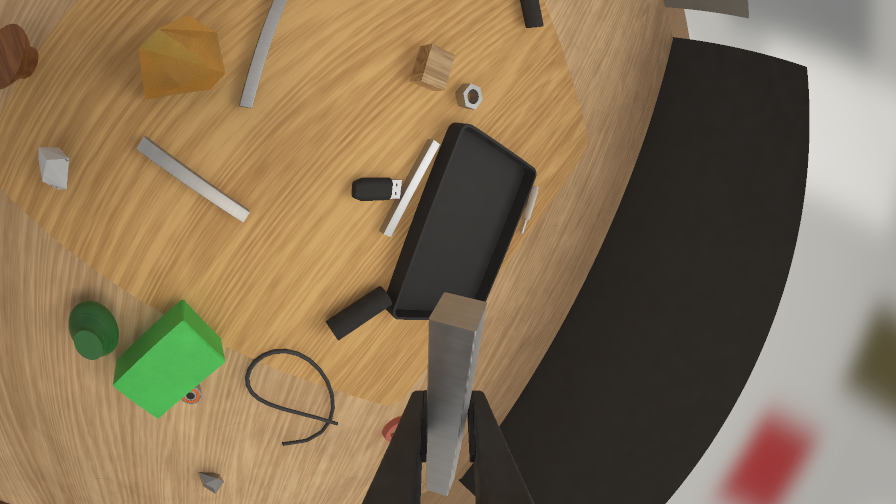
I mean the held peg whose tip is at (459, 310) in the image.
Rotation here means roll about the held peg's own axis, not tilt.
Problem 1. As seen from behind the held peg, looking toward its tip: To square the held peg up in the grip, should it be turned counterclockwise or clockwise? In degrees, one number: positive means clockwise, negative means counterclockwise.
19

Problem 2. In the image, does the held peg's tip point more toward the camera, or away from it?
Toward
